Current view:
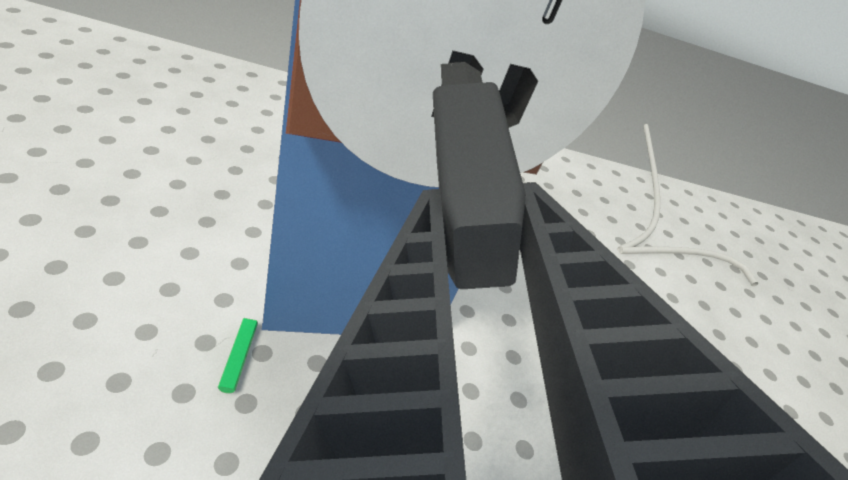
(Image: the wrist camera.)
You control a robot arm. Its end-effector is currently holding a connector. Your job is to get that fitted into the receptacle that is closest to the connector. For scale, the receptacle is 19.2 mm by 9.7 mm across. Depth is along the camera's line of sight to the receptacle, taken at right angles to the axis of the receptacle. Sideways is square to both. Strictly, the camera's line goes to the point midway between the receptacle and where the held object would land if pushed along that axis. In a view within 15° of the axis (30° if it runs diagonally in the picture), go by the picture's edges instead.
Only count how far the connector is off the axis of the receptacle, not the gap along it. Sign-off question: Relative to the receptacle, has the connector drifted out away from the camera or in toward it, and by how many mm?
In toward the camera, 3.1 mm
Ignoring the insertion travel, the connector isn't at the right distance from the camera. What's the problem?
It's too close to the camera.
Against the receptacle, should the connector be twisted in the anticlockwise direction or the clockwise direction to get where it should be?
clockwise
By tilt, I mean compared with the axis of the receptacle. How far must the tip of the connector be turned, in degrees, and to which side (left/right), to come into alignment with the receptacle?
6 degrees, left
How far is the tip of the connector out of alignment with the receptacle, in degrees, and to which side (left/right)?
6 degrees, right
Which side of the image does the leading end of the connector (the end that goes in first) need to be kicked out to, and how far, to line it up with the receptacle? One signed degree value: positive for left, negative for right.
6°
